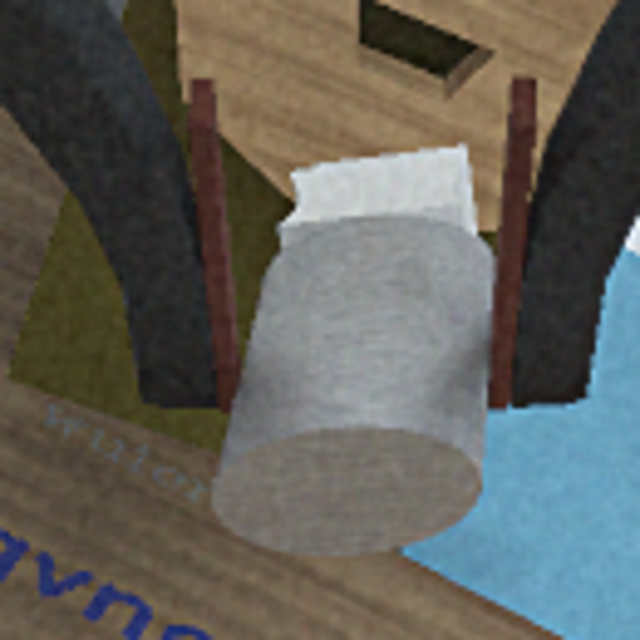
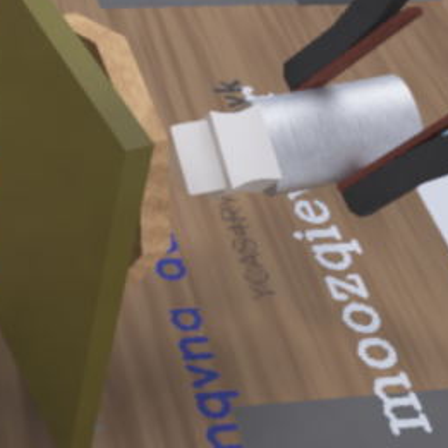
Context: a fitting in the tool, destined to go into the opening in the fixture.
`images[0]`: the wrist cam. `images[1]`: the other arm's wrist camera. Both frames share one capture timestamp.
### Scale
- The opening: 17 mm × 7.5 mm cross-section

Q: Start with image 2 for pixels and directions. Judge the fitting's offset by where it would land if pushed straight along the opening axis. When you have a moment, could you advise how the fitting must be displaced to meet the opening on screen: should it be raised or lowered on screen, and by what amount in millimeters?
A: Raised, 3.9 mm
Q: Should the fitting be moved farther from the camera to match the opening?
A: No
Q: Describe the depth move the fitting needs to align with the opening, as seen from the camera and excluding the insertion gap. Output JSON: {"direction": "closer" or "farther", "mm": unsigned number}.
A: {"direction": "closer", "mm": 4.7}
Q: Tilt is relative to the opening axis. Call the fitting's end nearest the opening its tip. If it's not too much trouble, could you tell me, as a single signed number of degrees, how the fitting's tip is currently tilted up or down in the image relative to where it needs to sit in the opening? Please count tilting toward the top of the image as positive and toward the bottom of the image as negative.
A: +2.4°
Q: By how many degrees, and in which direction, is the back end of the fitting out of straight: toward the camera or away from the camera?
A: 2.9°, toward the camera
